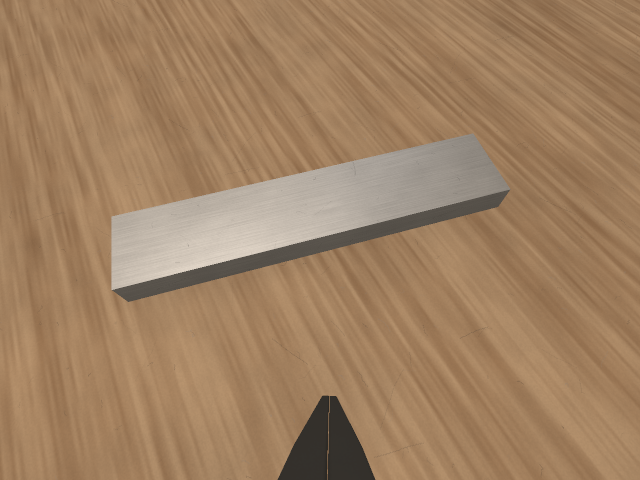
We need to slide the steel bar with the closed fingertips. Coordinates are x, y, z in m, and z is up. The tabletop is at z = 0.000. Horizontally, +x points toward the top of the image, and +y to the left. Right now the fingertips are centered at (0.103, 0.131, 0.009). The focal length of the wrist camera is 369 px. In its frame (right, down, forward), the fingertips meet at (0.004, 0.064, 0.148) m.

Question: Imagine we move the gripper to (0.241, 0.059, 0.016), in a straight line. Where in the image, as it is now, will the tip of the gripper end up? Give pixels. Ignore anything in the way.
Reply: (454, 131)

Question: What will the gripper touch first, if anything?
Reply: The steel bar
